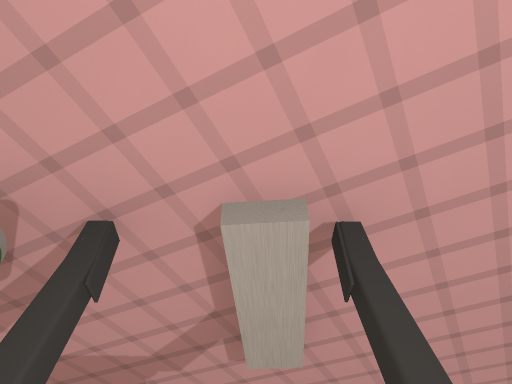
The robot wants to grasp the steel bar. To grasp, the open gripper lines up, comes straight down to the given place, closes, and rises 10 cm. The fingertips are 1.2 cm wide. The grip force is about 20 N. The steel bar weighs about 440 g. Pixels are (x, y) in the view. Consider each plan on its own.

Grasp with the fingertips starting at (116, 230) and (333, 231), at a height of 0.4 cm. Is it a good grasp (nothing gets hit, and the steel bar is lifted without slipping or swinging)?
No

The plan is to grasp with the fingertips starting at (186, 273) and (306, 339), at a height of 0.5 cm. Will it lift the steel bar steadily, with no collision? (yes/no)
no

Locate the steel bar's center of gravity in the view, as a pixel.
(270, 301)

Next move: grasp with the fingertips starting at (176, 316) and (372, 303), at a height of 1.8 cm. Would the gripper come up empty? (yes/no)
yes

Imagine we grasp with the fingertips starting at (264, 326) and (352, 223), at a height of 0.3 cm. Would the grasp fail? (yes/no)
yes

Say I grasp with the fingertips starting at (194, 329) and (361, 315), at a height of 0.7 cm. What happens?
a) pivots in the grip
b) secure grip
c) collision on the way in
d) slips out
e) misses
b

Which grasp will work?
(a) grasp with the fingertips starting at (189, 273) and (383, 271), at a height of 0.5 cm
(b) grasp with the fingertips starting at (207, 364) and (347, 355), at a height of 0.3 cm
(a)

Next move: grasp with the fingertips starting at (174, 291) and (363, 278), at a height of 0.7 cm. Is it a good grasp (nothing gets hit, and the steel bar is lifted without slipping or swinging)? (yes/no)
yes

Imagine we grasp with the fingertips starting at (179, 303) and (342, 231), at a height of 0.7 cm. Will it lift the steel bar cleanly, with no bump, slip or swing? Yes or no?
No

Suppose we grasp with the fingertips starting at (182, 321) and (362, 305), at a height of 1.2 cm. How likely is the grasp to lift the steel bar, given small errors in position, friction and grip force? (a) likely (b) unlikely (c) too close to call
c
